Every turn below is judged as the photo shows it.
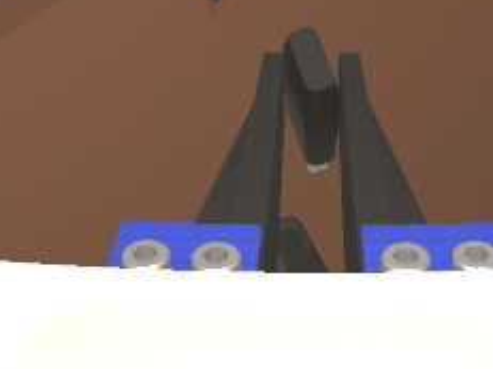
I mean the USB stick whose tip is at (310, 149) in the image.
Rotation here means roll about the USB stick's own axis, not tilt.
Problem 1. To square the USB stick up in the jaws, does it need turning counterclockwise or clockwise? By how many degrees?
clockwise, 19°
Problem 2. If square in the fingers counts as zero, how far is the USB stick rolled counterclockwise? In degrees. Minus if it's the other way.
19
